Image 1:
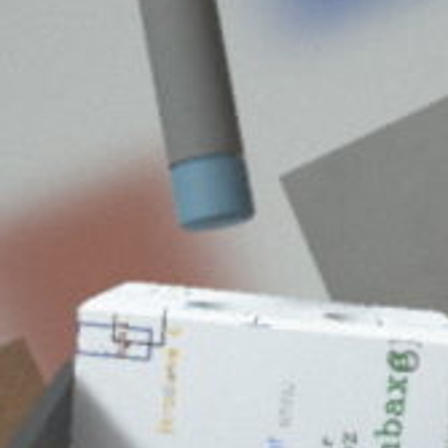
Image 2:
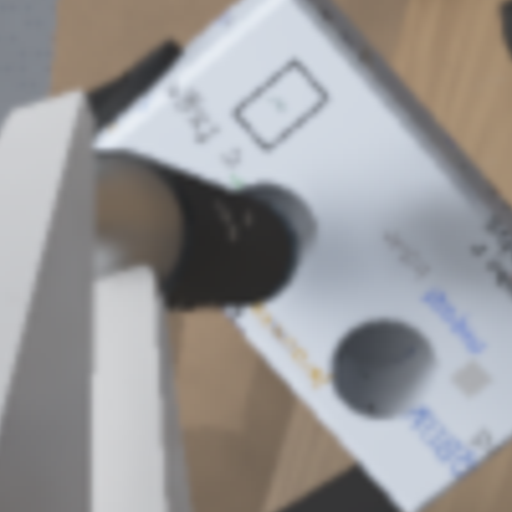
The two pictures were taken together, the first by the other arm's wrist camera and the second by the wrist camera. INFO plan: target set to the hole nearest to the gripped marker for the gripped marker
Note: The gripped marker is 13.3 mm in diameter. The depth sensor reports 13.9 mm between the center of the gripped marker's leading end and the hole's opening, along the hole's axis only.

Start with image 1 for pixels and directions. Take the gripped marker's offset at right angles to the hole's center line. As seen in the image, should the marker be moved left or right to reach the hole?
Right
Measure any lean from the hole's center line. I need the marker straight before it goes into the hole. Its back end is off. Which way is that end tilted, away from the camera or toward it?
Away from the camera.
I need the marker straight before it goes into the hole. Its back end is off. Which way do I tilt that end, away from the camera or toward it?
Toward the camera.
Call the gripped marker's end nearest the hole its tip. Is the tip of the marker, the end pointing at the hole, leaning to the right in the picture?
Yes
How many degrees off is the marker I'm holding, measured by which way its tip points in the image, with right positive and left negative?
15°
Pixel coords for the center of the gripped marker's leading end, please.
x=218, y=225
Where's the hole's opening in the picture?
x=225, y=306
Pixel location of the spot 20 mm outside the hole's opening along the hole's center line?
x=235, y=190
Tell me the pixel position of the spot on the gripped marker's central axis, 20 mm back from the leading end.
x=197, y=110
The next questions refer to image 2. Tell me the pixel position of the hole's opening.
x=263, y=235
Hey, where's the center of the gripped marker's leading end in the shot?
x=245, y=252
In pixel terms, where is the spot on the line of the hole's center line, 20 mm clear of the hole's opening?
x=257, y=279
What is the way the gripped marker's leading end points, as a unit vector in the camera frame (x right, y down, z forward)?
[0.23, 0.20, 0.95]
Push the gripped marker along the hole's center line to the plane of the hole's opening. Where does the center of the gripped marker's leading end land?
x=250, y=223
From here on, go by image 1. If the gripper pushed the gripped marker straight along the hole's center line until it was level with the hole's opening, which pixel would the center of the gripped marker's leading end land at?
x=211, y=305
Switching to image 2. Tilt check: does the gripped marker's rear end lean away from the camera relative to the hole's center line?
no
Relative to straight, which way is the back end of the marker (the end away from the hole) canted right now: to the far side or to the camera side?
Camera side
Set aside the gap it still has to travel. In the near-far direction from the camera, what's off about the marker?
It's too near the camera.
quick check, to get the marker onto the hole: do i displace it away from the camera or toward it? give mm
away from the camera, 1.3 mm
